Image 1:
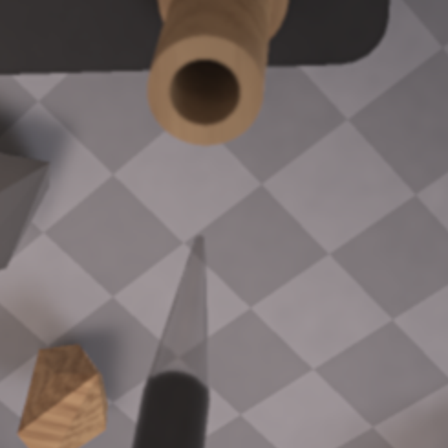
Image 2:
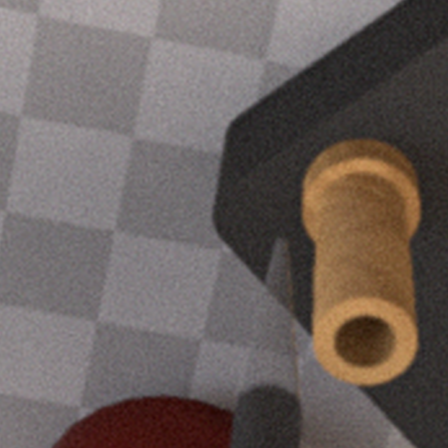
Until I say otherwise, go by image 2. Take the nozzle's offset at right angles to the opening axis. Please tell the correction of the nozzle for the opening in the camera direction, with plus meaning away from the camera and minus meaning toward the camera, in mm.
+14.8 mm
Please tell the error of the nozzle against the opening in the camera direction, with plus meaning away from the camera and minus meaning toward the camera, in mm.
-14.8 mm
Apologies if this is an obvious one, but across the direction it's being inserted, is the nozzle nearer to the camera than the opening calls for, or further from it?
nearer
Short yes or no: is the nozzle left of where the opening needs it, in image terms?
Yes
